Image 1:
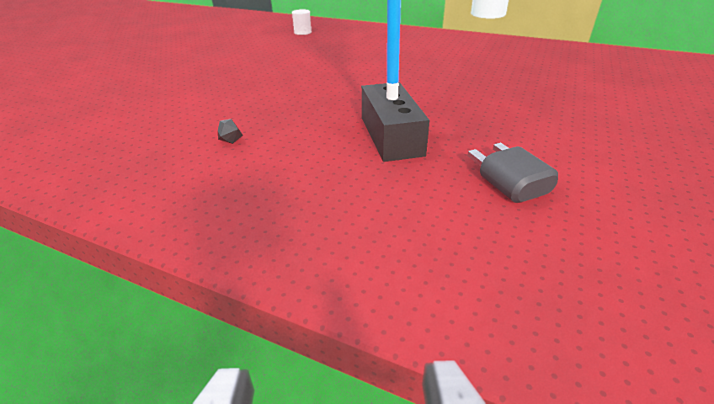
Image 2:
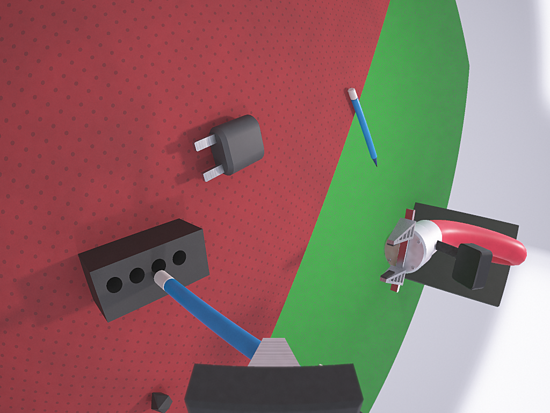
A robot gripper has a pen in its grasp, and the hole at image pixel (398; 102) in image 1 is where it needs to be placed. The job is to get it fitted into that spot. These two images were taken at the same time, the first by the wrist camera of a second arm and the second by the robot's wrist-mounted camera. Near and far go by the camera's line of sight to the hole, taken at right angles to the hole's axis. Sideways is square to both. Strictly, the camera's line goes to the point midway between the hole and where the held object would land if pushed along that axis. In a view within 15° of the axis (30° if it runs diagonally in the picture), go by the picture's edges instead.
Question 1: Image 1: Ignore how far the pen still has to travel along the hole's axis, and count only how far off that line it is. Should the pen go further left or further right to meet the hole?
right
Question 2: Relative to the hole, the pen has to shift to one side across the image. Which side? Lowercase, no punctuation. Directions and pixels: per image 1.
right
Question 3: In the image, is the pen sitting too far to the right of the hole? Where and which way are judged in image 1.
No
